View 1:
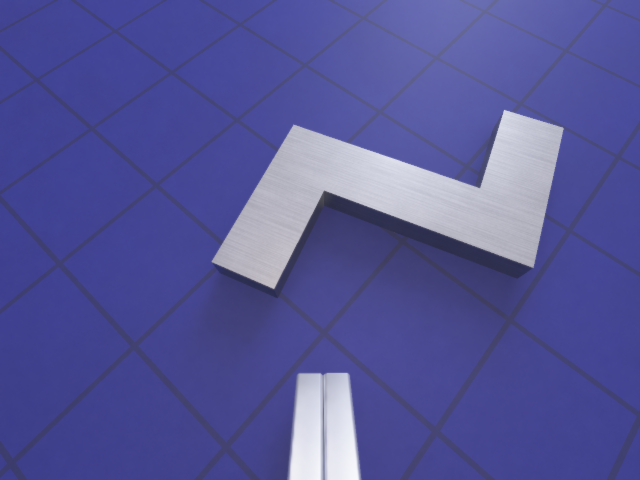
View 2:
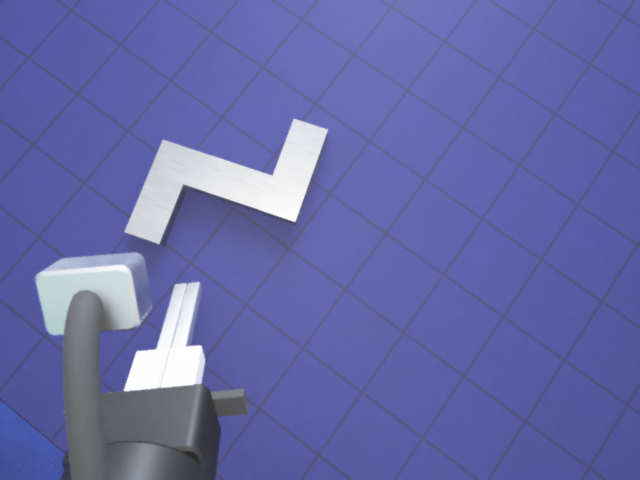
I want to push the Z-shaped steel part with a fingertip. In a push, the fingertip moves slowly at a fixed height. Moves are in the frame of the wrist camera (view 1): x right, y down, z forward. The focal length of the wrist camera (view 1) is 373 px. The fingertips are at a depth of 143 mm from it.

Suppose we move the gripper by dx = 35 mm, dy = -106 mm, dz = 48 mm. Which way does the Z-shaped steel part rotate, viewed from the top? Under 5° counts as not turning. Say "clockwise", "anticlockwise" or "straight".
clockwise
